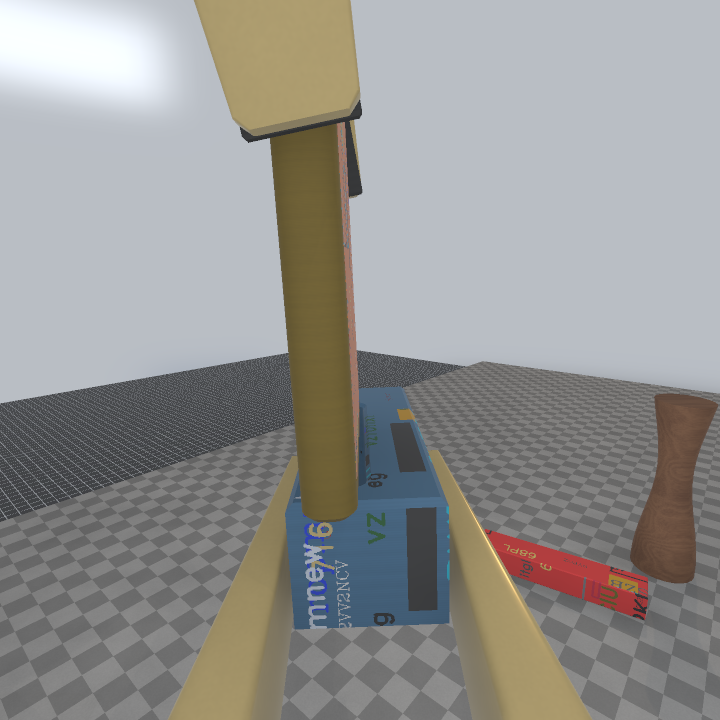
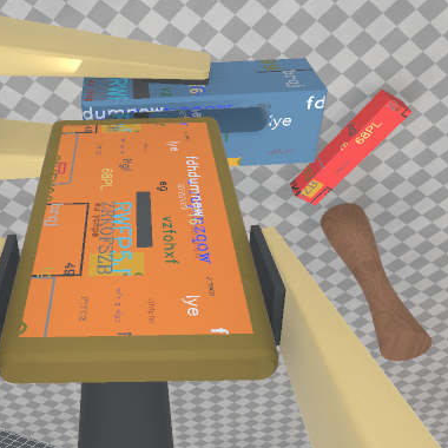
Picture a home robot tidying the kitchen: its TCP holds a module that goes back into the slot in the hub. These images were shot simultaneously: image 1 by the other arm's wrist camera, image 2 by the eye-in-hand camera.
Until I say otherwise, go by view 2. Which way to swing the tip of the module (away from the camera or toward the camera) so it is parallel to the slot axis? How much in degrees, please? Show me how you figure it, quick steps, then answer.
Tip at [134, 128]
50 mm back along its center line: [135, 223]
If it were straight, that would be at [139, 224]
The difference has a component of 1.2 px toward the camera
At about 2.65 px/mm, that's 1.2 / 2.65 = 0.5 mm
Its tail end leans asin(0.5 / 50) = 1° that way, so its tip points away from the camera
=> toward, 1°
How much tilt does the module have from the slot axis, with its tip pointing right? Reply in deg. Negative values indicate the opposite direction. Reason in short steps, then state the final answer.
Tip at [134, 128]
50 mm back along its center line: [135, 223]
If it were straight, that would be at [139, 224]
The difference has a component of 4.0 px left
At about 3.55 px/mm, that's 4.0 / 3.55 = 1.1 mm
Its tail end leans asin(1.1 / 50) = 1° that way, so its tip points right
=> 1
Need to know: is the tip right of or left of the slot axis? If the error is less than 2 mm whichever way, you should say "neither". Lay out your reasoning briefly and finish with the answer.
Tip at [134, 128], slot at [186, 124]
Gap along the axis ≈ 2.8 mm
Pushed straight in, it lands at [134, 124]
Its miss has a component of 51.1 px left
Scale that way ≈ 2.74 px/mm
Offset = 51.1 / 2.74 = 18.6 mm
=> left
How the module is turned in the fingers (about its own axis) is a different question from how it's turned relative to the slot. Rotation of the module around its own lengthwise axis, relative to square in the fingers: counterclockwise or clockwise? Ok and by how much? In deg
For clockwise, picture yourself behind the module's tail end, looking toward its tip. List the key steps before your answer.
Across its tip, its midline runs from [56, 130] to [213, 126]
Square in the fingers, that would run from [56, 130] to [213, 126]
So it's rolled about 0°
=> 0°
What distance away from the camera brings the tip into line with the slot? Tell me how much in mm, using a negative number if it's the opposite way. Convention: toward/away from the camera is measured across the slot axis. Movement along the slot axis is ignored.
2.9
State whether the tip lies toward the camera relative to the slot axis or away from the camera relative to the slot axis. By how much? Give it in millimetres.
toward, 2.9 mm
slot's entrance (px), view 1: [345, 434]
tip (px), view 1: [338, 452]
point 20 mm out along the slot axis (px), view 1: [341, 364]
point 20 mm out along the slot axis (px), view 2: [192, 156]
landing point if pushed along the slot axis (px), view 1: [338, 463]
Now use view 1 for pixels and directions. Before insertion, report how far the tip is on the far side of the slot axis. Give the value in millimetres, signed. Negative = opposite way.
-18.8
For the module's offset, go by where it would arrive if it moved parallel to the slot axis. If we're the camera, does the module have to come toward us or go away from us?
away from us
